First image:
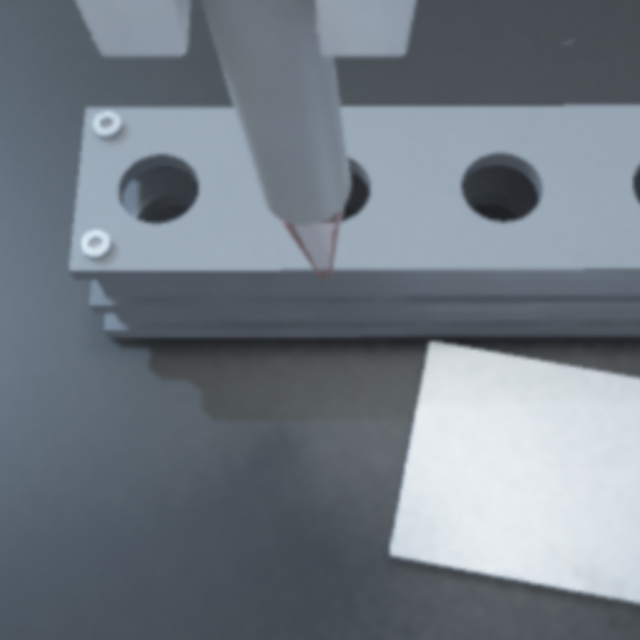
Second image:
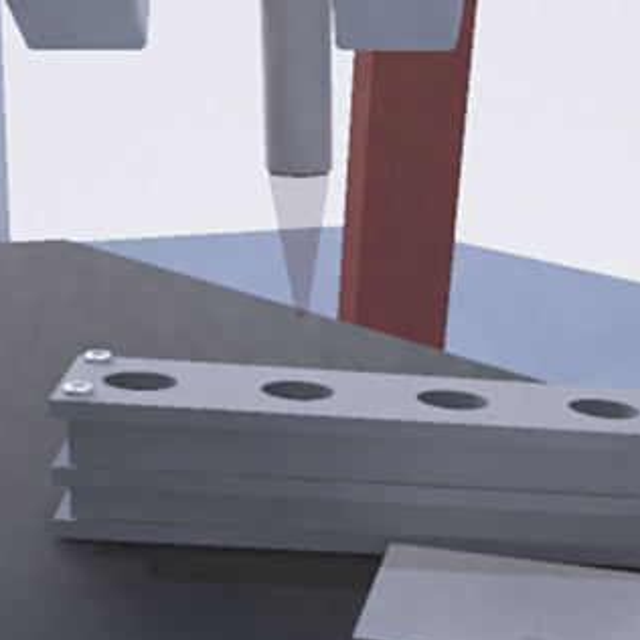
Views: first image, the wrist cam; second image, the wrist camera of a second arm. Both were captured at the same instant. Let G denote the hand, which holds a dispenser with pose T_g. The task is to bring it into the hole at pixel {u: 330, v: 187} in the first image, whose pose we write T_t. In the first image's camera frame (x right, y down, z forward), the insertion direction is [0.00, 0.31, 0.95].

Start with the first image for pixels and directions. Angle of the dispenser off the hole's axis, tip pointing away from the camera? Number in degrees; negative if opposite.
+3
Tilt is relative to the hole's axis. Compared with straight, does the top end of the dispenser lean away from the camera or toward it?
toward
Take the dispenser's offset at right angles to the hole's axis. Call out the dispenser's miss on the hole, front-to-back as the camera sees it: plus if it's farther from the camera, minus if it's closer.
-34.8 mm
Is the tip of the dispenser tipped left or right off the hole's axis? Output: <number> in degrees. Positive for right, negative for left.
+4
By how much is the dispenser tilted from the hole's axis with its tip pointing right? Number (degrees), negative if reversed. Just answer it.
+4
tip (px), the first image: (325, 274)
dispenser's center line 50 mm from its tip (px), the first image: (285, 96)
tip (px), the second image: (301, 316)
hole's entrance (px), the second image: (297, 390)
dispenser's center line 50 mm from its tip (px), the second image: (296, 51)
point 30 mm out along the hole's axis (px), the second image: (304, 261)
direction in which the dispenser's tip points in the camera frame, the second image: [-0.01, 0.89, 0.46]
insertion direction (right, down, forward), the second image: [-0.08, 0.91, 0.41]
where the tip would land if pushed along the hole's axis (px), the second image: (295, 433)
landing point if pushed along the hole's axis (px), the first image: (329, 334)
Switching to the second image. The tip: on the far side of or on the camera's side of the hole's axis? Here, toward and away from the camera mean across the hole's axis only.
camera's side
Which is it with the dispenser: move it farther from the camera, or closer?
Move it farther from the camera, 34.8 mm.
